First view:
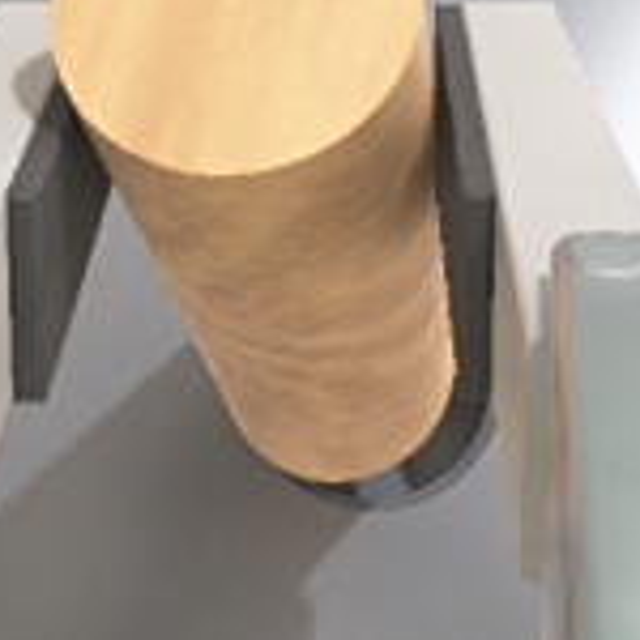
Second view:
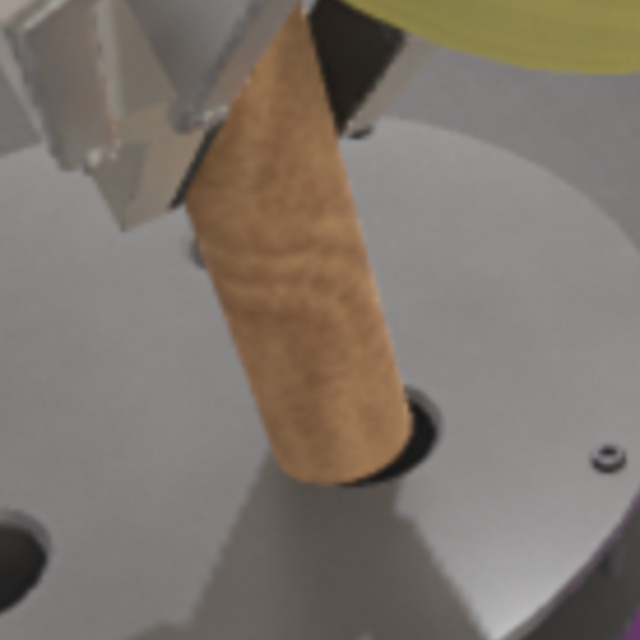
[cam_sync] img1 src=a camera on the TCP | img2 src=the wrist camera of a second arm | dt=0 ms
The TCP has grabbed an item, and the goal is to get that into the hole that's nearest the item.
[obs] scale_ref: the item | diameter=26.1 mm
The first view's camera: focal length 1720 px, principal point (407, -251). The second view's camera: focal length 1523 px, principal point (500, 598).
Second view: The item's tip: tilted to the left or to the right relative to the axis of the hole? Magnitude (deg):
right, 4°

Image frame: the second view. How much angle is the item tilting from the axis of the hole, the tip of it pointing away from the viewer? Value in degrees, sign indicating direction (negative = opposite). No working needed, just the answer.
1

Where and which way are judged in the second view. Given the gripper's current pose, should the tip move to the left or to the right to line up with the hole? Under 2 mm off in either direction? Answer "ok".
right

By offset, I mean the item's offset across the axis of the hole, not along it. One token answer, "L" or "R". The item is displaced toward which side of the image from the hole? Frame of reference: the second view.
L
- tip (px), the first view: (338, 357)
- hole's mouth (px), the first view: (374, 370)
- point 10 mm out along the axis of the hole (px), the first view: (376, 345)
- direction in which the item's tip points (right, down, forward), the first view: [0.05, 0.57, 0.82]
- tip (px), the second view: (341, 433)
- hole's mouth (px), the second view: (364, 431)
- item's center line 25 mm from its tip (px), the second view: (308, 327)
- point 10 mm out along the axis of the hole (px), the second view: (356, 389)
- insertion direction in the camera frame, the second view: [0.08, 0.68, 0.73]
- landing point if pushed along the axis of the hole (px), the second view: (342, 438)
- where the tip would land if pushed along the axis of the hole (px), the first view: (338, 360)

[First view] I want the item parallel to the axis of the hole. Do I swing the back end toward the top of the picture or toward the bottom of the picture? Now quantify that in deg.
down, 1°
